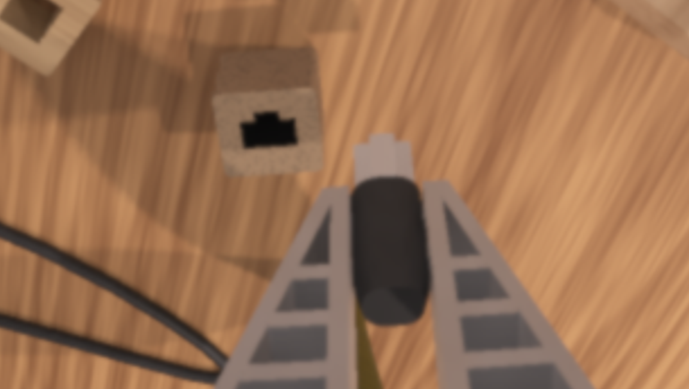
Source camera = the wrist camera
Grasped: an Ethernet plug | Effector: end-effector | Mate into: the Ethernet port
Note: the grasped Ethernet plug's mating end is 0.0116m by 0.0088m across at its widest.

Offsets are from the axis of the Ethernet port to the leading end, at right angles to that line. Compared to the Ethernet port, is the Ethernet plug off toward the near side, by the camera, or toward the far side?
Toward the near side, 2.2 mm.
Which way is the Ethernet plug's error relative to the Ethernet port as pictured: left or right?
Right
